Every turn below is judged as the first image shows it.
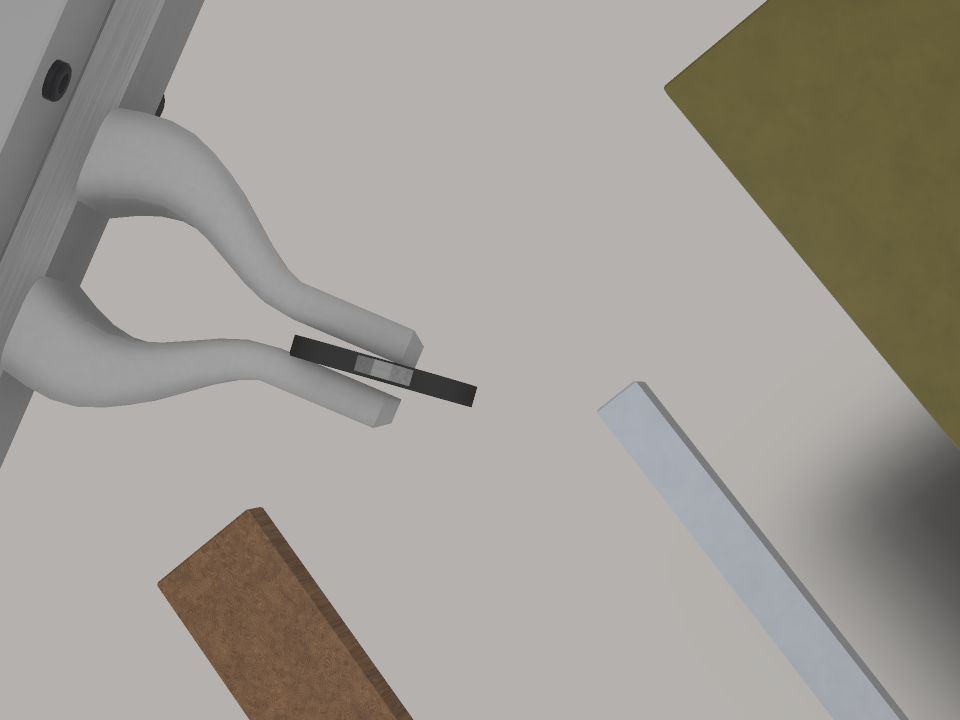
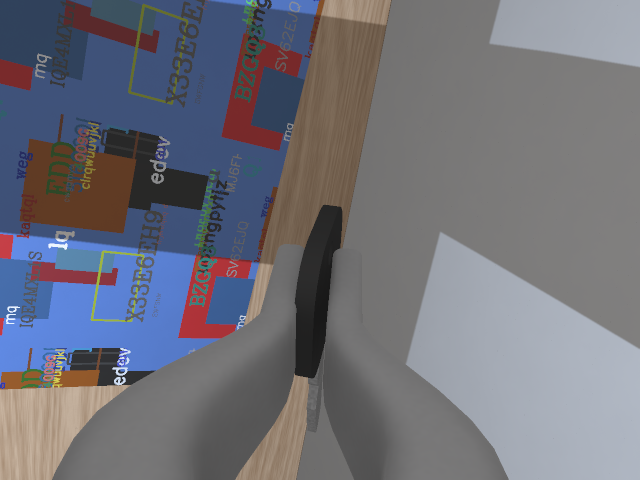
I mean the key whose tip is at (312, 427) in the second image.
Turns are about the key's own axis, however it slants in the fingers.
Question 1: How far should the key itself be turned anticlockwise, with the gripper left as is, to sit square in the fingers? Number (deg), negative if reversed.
-7

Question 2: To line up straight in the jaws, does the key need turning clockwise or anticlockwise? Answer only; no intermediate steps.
Clockwise
